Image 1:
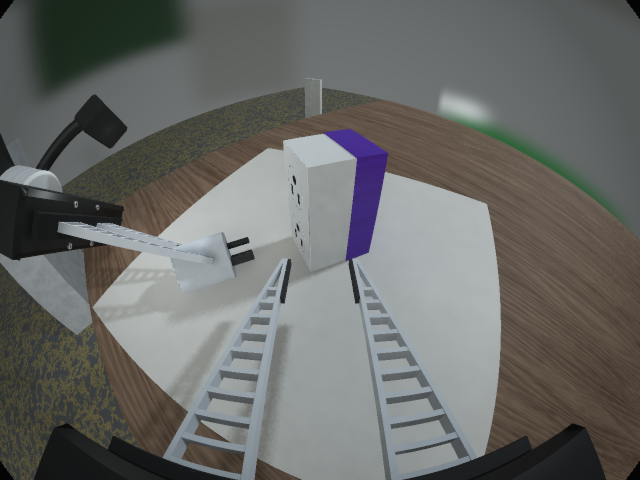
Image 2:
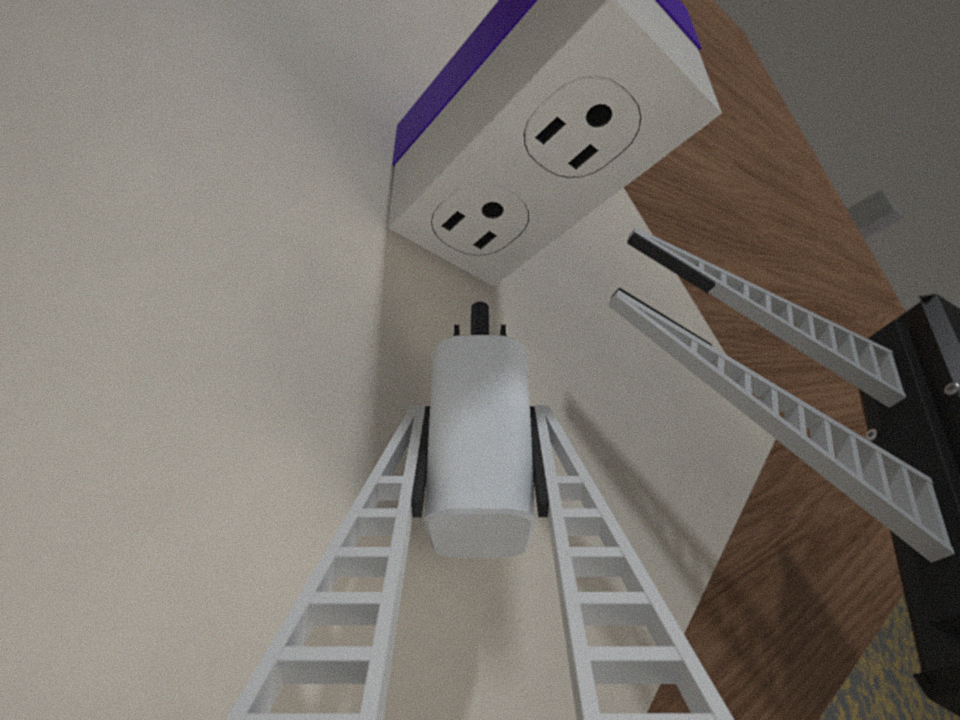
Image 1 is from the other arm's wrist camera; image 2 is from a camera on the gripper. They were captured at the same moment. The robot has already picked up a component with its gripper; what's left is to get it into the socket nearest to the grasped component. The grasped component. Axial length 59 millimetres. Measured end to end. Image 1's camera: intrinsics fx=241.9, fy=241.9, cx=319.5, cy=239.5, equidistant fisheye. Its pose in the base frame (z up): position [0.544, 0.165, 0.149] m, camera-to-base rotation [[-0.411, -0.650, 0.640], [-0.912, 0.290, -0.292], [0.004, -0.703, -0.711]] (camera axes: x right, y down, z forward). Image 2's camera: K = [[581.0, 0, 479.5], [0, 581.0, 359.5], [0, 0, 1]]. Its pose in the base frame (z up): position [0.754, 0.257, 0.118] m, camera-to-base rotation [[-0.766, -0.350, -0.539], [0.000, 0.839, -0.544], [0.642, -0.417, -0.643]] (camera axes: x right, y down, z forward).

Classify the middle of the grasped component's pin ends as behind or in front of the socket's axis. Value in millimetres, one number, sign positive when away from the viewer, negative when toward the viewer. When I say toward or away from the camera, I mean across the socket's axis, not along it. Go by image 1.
0.0
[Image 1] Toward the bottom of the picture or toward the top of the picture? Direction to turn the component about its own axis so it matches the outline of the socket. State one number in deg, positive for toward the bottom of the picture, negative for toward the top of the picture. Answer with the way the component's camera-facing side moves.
40.0
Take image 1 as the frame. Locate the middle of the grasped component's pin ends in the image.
(251, 247)
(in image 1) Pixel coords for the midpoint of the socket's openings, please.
(298, 233)
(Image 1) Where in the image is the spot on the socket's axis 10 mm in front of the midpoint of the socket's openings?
(286, 236)
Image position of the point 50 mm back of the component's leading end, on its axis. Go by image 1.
(188, 267)
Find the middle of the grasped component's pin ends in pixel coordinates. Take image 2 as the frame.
(480, 319)
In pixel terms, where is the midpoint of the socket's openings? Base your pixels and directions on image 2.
(479, 221)
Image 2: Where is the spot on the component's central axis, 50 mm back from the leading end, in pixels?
(480, 497)
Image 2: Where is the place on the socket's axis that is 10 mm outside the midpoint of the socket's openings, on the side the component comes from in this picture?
(479, 245)
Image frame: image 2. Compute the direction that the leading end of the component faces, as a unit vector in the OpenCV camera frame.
[0.00, -0.84, 0.54]
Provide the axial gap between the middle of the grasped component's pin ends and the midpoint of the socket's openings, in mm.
37.5 mm
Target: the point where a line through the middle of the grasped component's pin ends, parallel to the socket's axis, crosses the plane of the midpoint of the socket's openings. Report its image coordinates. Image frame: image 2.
(480, 221)
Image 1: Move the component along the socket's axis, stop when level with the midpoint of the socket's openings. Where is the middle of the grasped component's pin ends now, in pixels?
(298, 232)
